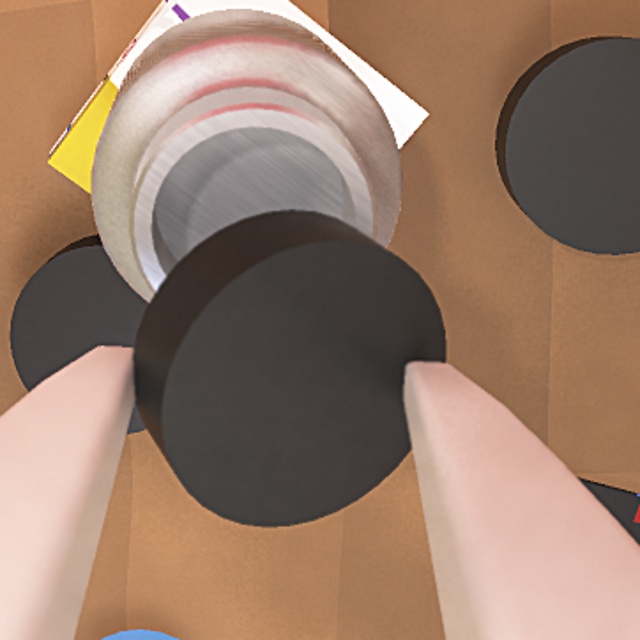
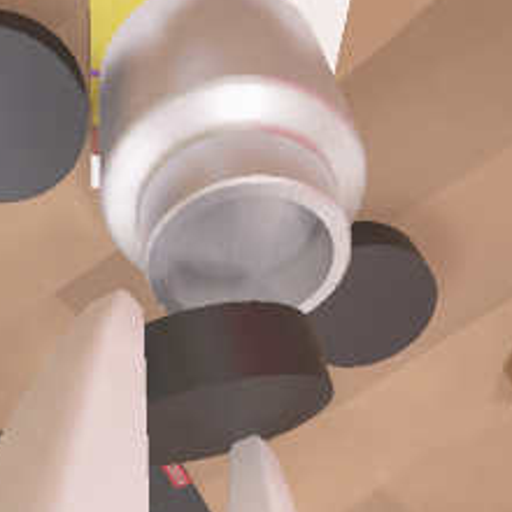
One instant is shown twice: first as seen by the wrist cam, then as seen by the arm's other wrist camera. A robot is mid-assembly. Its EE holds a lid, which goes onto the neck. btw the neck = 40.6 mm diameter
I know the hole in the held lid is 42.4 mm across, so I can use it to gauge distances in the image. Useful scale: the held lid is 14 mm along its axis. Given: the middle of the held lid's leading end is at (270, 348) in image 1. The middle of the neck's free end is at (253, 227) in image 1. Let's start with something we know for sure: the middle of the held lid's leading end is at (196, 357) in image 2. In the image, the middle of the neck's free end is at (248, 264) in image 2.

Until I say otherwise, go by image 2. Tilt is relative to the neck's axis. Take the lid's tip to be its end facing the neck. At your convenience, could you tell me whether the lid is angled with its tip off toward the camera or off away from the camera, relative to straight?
Toward
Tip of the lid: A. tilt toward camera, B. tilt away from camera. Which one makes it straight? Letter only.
B
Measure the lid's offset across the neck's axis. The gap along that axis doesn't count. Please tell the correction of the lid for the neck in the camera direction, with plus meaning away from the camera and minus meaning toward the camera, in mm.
-8 mm
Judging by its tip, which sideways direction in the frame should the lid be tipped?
Right
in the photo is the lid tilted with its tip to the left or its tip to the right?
left
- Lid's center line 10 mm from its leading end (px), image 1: (299, 378)
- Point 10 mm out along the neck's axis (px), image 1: (257, 247)
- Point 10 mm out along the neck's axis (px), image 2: (256, 300)
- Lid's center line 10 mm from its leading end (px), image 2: (209, 407)
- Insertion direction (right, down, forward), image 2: [-0.09, -0.70, 0.71]
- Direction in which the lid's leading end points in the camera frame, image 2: [-0.23, -0.87, 0.43]
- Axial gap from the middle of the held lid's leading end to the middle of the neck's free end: 14 mm
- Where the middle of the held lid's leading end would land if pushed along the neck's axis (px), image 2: (189, 304)
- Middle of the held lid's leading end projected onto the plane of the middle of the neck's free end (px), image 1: (264, 313)
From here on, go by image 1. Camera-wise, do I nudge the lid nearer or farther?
nearer
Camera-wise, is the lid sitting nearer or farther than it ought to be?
farther
